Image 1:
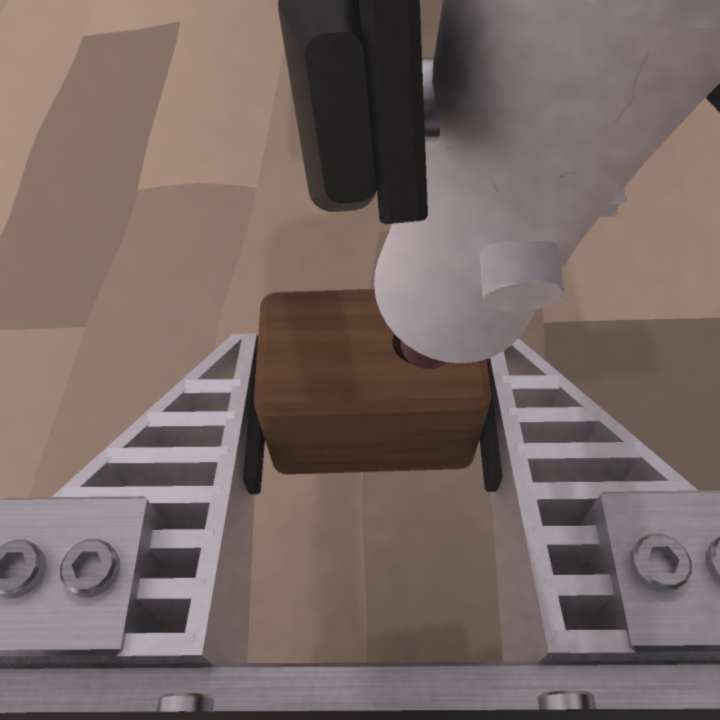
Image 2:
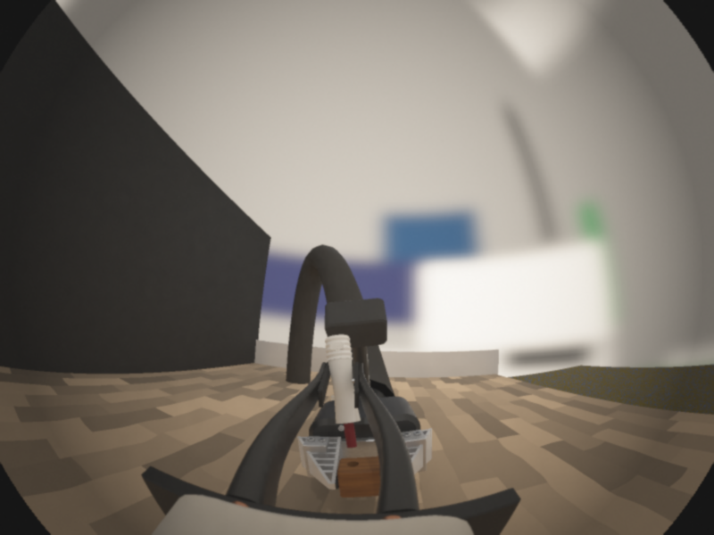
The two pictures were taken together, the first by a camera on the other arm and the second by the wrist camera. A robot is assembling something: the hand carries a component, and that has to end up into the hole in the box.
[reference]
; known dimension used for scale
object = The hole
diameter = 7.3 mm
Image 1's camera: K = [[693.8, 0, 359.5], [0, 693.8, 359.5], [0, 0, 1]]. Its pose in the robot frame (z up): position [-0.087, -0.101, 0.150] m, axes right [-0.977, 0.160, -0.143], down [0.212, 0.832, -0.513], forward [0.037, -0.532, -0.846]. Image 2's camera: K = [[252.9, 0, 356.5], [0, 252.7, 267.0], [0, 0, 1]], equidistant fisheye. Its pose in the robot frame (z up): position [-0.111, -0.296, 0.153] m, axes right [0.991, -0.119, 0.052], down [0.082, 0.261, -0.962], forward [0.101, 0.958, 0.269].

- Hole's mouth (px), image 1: (419, 342)
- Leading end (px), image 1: (427, 344)
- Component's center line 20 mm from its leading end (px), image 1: (461, 272)
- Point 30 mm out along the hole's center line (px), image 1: (435, 169)
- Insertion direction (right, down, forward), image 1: [0.02, 0.54, 0.84]
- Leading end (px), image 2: (352, 447)
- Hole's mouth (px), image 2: (352, 464)
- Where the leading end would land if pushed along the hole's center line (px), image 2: (353, 459)
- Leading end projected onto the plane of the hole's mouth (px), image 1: (422, 384)
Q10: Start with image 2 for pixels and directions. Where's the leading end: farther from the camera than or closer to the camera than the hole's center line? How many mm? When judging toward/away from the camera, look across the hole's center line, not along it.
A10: 6.5 mm farther
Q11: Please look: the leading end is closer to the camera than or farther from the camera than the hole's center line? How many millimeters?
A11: 6.5 mm farther
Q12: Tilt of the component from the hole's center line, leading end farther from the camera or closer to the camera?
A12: Closer
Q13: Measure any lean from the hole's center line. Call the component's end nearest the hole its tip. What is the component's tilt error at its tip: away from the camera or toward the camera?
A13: The tip is off by 15° toward the camera.
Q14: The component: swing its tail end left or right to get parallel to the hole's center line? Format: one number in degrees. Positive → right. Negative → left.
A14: 3
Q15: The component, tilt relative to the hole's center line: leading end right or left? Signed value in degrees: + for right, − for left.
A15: 3
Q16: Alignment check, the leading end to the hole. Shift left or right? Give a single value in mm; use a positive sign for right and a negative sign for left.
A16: -0.5
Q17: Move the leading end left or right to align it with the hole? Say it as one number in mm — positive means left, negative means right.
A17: 0.5
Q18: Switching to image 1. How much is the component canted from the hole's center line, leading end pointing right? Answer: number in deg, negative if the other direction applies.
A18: -7
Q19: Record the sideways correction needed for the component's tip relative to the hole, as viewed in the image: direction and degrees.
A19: Right, 7°
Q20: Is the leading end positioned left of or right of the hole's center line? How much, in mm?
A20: 1.0 mm right
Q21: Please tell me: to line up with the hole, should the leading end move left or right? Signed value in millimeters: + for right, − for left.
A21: -1.0
